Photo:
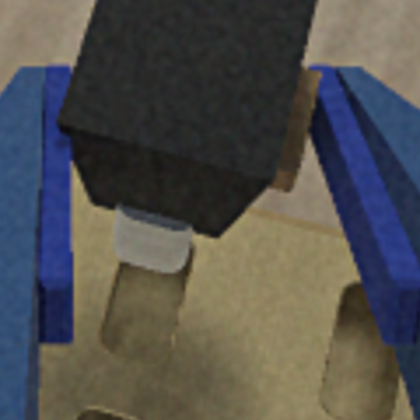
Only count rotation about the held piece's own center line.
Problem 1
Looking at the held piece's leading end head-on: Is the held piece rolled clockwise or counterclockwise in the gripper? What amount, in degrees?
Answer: 16° counterclockwise
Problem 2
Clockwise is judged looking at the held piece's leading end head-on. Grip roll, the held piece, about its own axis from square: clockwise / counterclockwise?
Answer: Counterclockwise
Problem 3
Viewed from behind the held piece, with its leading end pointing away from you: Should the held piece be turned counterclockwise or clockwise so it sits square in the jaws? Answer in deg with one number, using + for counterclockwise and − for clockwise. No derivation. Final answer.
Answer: 16
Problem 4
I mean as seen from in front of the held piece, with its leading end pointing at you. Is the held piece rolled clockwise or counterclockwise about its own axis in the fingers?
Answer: Counterclockwise
